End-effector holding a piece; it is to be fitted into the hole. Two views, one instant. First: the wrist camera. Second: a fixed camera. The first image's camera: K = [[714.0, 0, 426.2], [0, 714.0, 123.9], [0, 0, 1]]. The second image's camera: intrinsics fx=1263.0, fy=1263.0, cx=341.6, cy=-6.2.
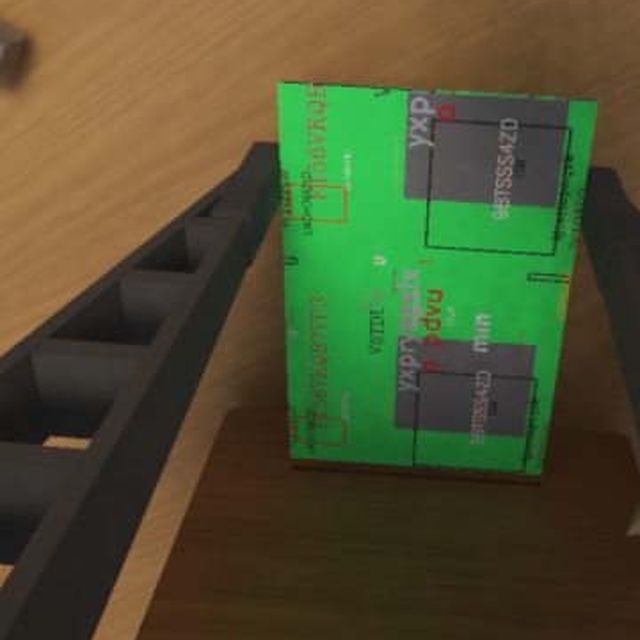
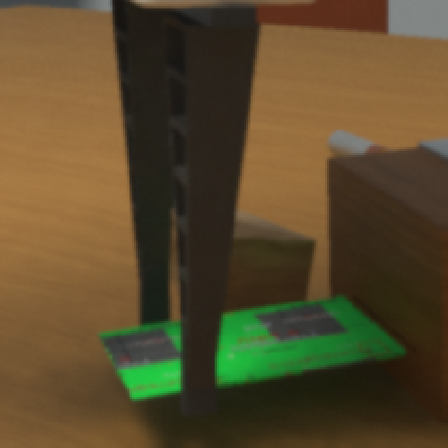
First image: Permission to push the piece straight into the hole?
Yes. It's lined up and straight, so push it straight in.
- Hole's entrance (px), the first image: (414, 475)
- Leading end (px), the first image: (415, 465)
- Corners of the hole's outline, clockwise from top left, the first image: (295, 465), (534, 481), (535, 486), (294, 469)
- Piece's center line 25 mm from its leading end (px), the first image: (420, 374)
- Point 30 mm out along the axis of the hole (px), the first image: (420, 366)
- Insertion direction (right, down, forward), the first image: [-0.05, 0.92, 0.38]
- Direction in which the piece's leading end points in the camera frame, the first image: [-0.05, 0.92, 0.39]
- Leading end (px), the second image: (373, 323)
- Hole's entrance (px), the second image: (382, 321)
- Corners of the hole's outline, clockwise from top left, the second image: (353, 294), (415, 348), (415, 352), (353, 298)
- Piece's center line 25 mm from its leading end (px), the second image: (302, 334)
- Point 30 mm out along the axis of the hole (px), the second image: (297, 336)
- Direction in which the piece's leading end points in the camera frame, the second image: [0.93, -0.06, 0.36]
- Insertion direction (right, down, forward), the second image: [0.93, -0.06, 0.36]
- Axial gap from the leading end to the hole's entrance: 0.0032 m
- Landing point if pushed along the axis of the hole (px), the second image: (382, 321)
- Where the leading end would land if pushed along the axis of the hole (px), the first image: (414, 476)

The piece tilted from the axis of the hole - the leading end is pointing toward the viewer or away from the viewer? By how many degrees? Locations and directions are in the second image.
0°

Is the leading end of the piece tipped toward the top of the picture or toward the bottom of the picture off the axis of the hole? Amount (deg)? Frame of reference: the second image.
0°
